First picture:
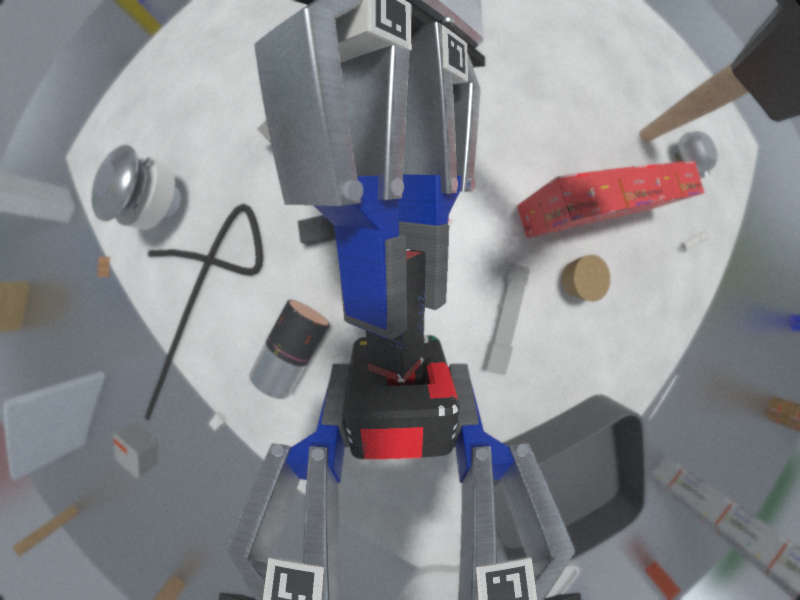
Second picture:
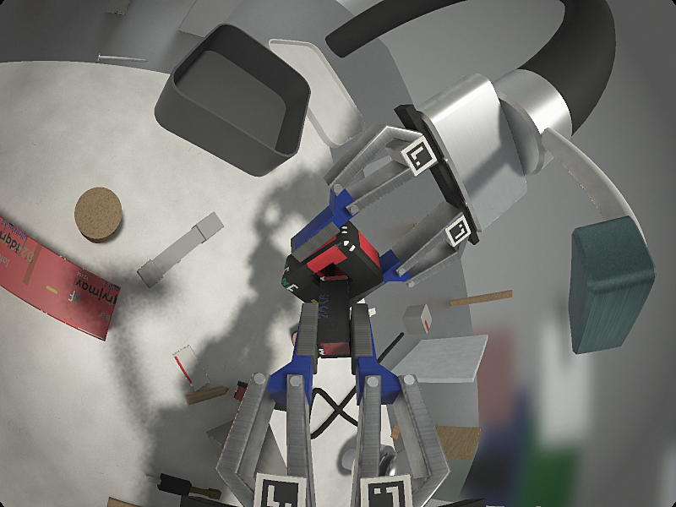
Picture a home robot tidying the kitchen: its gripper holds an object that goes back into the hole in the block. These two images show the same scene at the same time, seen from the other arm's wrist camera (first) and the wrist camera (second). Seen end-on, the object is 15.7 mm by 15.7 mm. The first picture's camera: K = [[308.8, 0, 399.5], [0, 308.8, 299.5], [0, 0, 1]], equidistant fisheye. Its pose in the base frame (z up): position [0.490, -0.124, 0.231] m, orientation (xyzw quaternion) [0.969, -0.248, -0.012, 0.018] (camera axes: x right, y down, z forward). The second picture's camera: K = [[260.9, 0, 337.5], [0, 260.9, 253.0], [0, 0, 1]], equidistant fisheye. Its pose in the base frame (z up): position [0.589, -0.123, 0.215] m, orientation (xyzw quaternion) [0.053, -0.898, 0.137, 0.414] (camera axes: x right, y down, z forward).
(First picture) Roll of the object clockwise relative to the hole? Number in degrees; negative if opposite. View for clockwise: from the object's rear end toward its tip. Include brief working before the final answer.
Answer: Across its tip, its midline runs from [380, 361] to [412, 372]
Matched to the hole, that would run from [377, 367] to [415, 366]
So it's rolled about 34° clockwise
Answer: 34
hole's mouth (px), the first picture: [407, 369]
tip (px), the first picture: [396, 367]
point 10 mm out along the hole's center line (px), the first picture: [407, 348]
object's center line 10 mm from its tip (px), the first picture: [395, 345]
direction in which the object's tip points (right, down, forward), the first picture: [0.01, 0.92, 0.40]
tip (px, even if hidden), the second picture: [335, 285]
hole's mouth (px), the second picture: [330, 279]
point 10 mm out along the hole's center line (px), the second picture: [330, 291]
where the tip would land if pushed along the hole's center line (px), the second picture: [335, 283]
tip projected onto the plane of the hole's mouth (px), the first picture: [396, 369]
